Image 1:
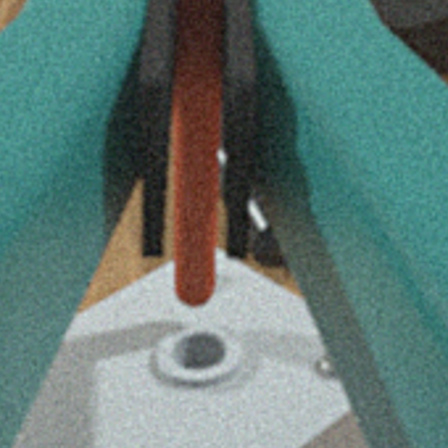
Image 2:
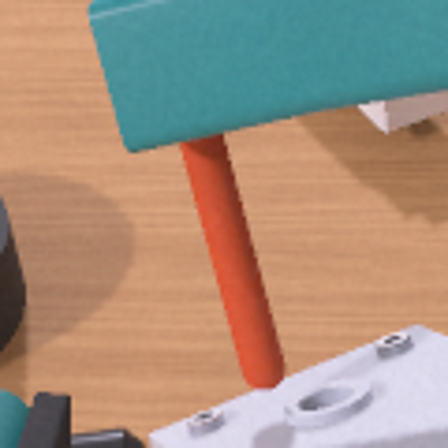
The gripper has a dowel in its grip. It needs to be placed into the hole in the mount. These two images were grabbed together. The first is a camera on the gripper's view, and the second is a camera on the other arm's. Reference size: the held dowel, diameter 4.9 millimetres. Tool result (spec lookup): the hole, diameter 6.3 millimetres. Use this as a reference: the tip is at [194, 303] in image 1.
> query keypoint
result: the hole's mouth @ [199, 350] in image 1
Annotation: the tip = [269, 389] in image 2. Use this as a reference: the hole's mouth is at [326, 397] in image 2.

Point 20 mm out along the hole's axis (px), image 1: [178, 210]
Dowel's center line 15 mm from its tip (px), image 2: [234, 259]
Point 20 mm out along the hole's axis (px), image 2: [275, 227]
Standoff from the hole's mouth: 0.002 m
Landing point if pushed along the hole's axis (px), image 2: [274, 406]
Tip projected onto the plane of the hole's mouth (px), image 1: [196, 316]

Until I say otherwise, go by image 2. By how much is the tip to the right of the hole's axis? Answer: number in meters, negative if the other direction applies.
-0.006

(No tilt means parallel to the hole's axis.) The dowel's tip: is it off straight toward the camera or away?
Toward, by 7.0°.

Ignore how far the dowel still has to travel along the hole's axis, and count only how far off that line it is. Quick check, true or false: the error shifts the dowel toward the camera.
False

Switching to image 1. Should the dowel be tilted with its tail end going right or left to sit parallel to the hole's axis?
Left

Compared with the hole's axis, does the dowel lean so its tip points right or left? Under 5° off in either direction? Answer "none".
Left
